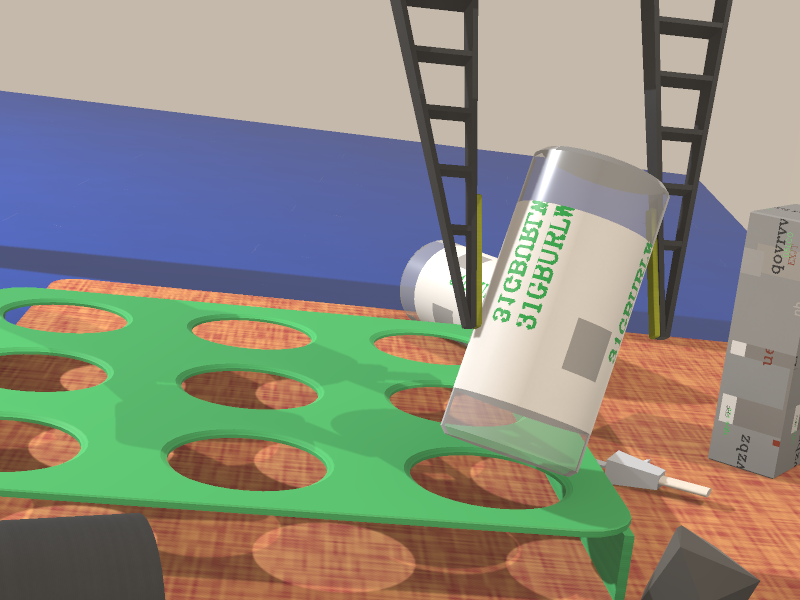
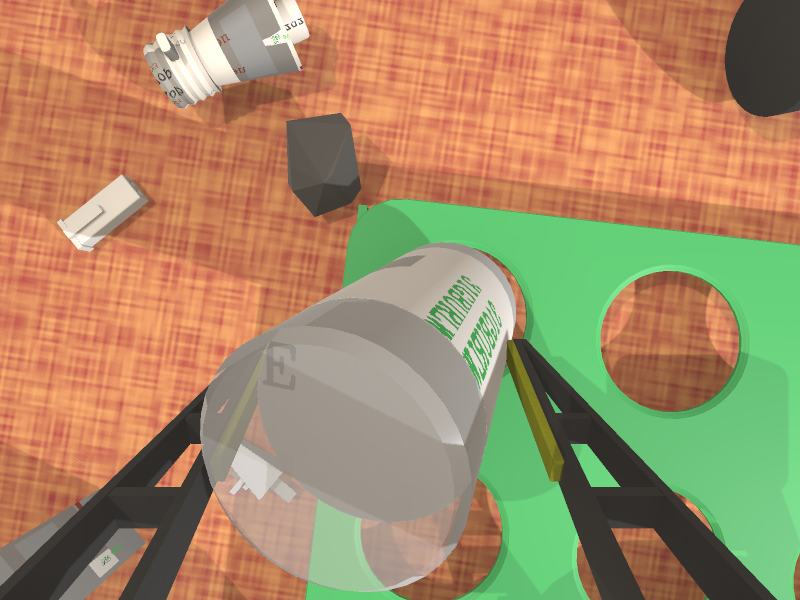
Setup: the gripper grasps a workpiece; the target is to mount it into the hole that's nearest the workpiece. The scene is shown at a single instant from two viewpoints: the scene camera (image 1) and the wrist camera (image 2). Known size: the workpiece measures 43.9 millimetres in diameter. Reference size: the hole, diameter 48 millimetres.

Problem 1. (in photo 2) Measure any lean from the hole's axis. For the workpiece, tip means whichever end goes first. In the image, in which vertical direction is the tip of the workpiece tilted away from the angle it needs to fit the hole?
Up
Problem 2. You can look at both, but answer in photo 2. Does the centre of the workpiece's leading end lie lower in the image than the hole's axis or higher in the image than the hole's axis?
higher
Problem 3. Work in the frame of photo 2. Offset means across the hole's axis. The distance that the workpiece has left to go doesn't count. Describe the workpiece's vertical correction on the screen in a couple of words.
Move it down
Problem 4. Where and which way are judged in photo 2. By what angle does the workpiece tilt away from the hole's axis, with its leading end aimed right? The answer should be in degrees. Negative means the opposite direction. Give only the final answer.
17
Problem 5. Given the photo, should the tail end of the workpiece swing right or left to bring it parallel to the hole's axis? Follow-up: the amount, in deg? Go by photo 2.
right, 17 degrees
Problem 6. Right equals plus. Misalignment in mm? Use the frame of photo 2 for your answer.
-4.1 mm
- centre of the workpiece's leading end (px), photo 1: (506, 455)
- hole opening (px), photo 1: (488, 476)
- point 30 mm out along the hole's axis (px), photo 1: (501, 382)
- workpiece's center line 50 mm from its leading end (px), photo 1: (559, 300)
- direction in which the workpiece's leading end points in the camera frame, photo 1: [-0.33, 0.94, -0.10]
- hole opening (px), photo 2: (456, 316)
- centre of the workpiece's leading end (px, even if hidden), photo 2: (446, 309)
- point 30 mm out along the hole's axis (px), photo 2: (469, 317)
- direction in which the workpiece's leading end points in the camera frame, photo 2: [0.29, -0.24, 0.93]
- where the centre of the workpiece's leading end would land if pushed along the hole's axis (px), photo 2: (444, 309)
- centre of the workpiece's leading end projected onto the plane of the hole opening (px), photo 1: (503, 479)
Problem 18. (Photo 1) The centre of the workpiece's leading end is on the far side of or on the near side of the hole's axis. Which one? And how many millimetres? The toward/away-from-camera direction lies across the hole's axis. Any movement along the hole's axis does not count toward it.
near side, 0.8 mm
